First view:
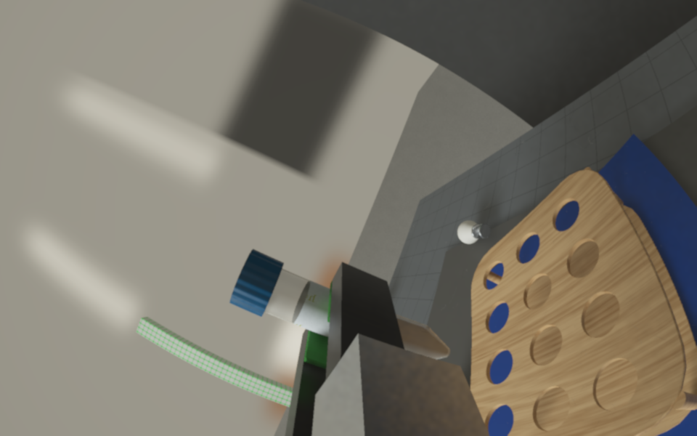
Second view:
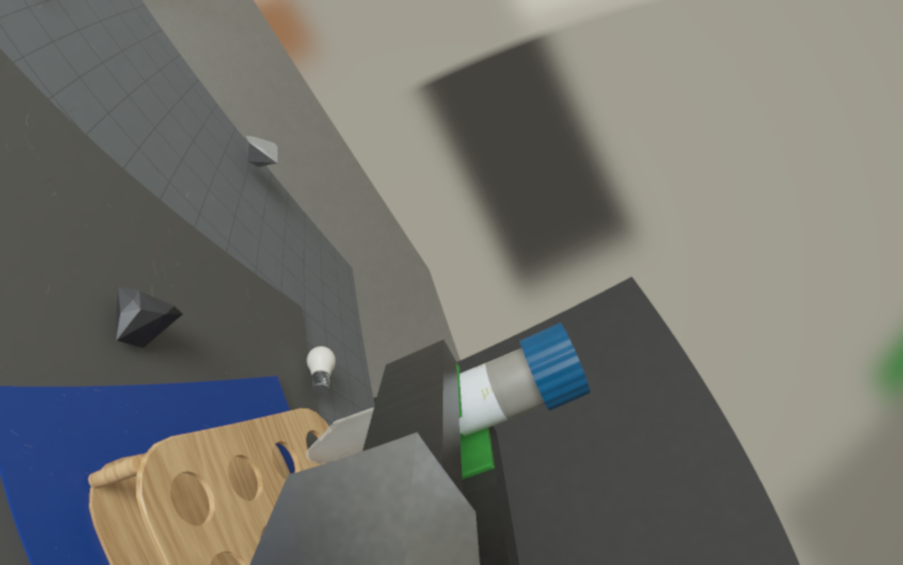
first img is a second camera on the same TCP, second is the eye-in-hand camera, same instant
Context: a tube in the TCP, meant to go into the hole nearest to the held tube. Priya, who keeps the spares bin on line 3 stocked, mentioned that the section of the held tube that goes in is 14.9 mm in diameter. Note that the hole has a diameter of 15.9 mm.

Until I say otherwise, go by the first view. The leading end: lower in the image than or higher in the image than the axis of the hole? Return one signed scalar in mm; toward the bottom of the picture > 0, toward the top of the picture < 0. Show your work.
Leading end at x=446, y=352, hole at x=499, y=366
Gap along the axis ≈ 28.8 mm
Pushed straight in, it lands at x=498, y=368
Its miss has a component of 1.7 px toward the bottom of the picture
Scale that way ≈ 2.35 px/mm
Offset = 1.7 / 2.35 = 0.7 mm
So: 0.7
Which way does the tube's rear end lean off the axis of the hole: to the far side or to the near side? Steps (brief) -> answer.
If it were straight, the tube would be seen about 56° from end-on
It's seen about 53° from end-on
Its rear end leans 56 - 53 = 3° to the near side, so its leading end points to the far side
So: near side
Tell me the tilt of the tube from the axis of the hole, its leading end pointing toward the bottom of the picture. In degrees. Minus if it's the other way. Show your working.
Leading end at x=446, y=352
50 mm back along its center line: x=324, y=311
If it were straight, that would be at x=324, y=306
The difference has a component of 4.0 px toward the bottom of the picture
At about 3.04 px/mm, that's 4.0 / 3.04 = 1.3 mm
Its rear end leans asin(1.3 / 50) = 1° that way, so its leading end points toward the top of the picture
So: -1
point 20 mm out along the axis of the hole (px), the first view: x=464, y=356
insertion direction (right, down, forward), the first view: [0.90, 0.43, 0.12]
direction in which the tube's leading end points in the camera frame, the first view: [0.89, 0.41, 0.17]
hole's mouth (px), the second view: x=245, y=477
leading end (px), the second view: x=309, y=456
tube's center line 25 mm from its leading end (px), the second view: x=381, y=434
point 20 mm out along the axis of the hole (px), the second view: x=289, y=464
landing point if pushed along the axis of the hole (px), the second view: x=244, y=477
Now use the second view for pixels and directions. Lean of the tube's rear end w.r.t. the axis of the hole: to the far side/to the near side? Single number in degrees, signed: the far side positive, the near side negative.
-3
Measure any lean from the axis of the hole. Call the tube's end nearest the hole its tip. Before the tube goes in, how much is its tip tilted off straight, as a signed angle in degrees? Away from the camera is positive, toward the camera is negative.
+3°
